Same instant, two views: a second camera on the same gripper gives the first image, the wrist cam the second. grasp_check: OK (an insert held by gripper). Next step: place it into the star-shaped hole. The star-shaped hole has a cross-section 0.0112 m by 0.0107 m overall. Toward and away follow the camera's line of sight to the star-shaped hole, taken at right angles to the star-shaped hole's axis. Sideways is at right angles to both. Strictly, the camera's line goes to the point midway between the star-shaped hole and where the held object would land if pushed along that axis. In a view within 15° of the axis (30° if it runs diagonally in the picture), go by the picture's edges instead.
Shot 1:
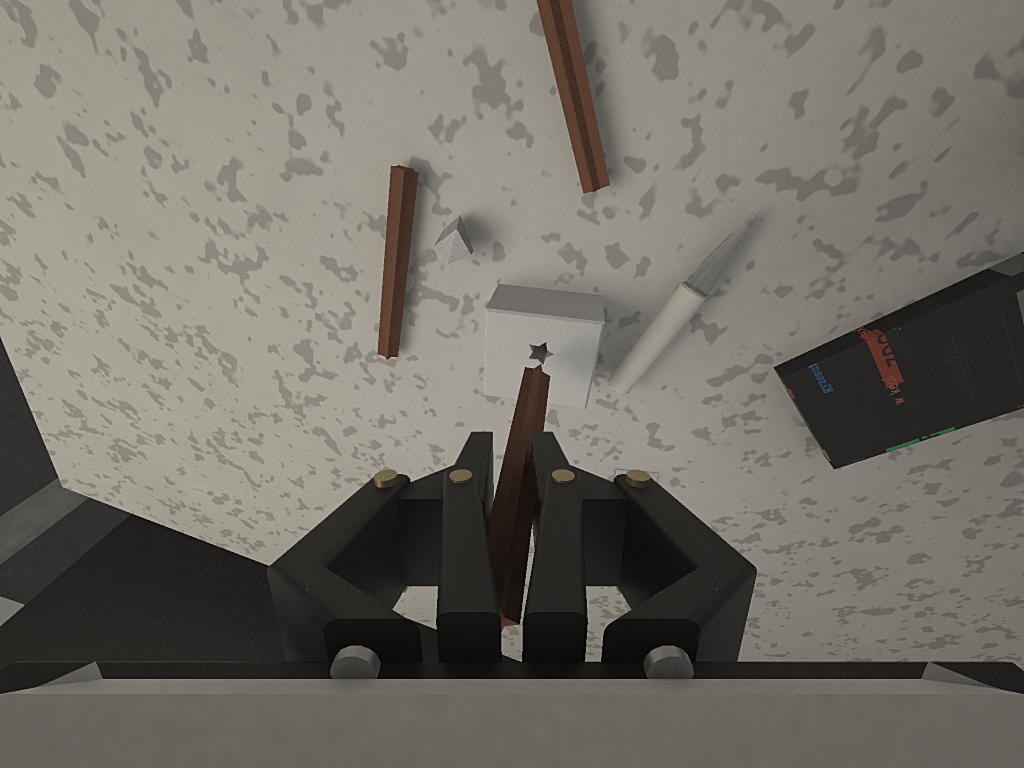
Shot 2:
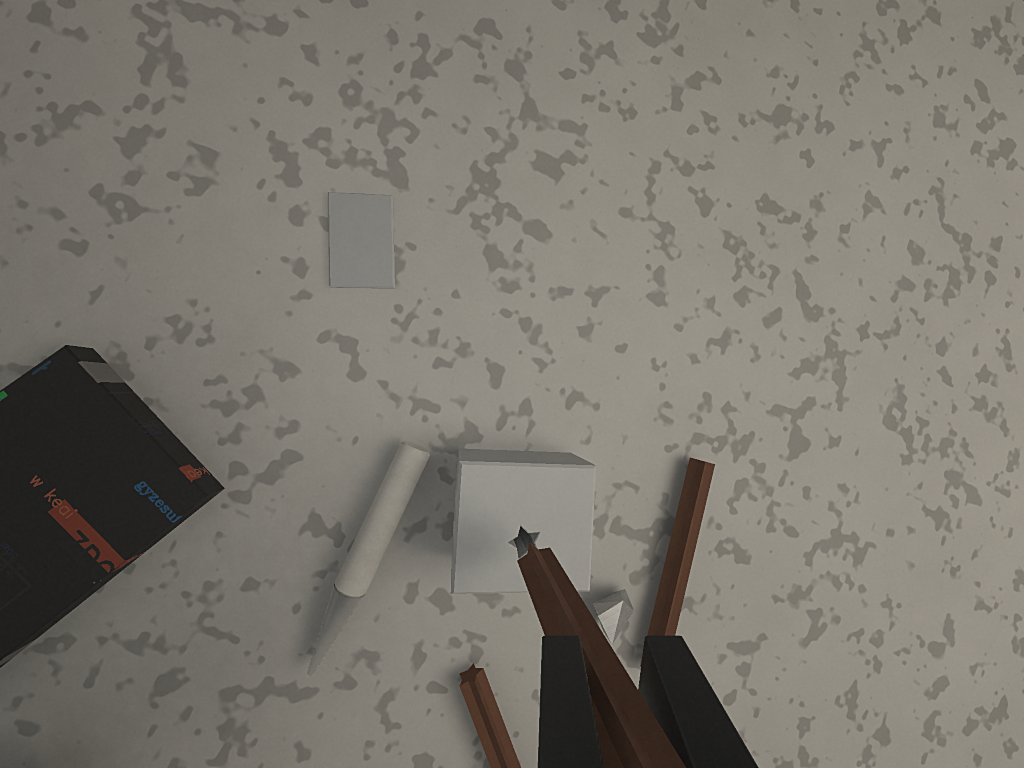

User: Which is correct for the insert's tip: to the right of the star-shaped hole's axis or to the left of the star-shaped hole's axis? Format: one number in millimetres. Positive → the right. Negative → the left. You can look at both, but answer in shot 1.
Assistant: -0.2
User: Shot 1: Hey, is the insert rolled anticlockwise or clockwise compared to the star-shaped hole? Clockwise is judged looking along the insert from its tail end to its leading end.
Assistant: Anticlockwise
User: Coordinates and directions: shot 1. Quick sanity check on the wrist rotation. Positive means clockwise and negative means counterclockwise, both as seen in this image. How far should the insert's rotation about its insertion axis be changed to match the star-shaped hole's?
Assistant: 4°
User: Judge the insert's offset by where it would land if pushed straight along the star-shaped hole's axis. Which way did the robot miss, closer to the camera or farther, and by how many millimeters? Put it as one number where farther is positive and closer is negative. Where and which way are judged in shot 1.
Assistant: +1.1 mm
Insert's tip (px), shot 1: (536, 374)
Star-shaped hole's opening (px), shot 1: (540, 353)
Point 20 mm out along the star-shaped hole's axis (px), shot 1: (535, 379)
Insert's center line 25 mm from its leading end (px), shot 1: (528, 414)
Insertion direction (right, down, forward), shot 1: [0.15, -0.55, 0.82]
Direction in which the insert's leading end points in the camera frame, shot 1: [0.15, -0.55, 0.82]
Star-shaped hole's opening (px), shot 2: (524, 542)
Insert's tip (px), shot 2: (535, 559)
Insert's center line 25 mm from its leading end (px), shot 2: (557, 605)
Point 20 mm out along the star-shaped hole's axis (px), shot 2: (537, 569)
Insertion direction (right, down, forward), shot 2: [-0.15, 0.03, 0.99]
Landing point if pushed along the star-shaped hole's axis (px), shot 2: (525, 539)
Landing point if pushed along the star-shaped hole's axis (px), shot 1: (539, 355)
